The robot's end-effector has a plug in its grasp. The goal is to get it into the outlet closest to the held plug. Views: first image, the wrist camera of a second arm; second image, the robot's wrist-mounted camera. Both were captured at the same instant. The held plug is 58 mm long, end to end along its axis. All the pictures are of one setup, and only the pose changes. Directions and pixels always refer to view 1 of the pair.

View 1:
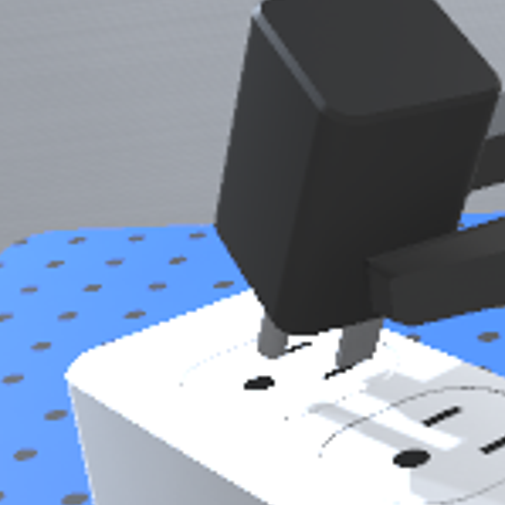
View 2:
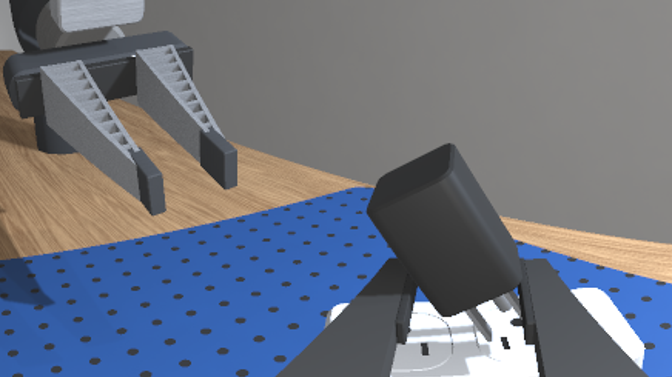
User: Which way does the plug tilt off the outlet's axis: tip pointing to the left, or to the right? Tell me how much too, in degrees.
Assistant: left, 14.6°
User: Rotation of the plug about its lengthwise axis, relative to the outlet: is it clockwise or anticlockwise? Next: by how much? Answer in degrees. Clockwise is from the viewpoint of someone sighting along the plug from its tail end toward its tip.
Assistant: clockwise, 8.2°
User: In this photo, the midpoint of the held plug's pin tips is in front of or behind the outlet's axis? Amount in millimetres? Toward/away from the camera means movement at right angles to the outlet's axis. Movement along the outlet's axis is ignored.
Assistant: in front, 4 mm
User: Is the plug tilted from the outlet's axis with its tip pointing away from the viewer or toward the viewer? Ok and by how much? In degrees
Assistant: away, 25.5°

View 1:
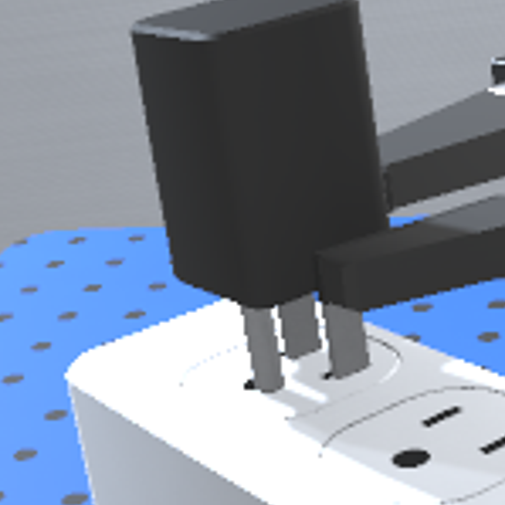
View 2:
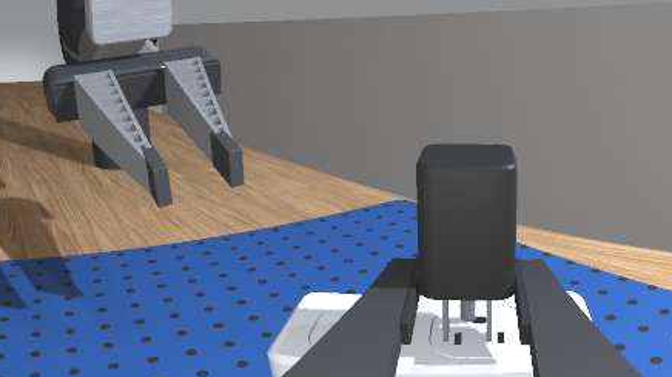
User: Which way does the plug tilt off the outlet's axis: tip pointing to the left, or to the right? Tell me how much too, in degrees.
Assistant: right, 1.2°
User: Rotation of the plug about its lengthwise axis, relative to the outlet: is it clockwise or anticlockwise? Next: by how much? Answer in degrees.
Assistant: 0.0°
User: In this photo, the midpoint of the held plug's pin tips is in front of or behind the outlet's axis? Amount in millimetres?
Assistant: in front, 3 mm
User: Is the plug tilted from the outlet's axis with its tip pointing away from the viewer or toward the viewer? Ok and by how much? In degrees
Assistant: toward, 1.9°
